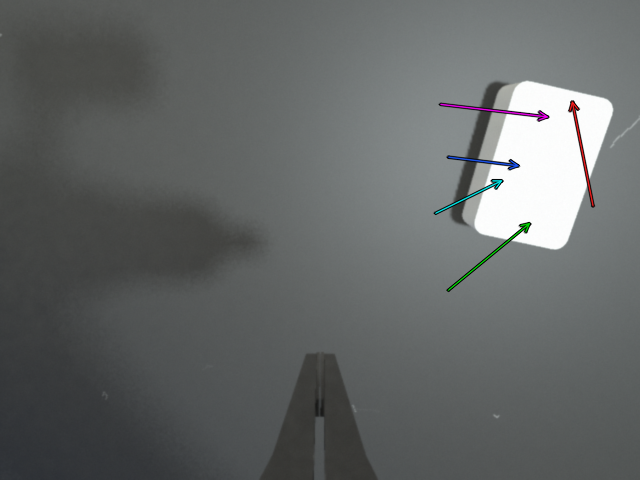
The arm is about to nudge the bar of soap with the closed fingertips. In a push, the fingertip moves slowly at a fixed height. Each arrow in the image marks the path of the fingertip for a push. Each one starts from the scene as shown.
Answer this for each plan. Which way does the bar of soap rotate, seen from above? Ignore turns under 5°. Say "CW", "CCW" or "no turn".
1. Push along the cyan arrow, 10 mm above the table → CCW
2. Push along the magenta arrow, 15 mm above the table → CW
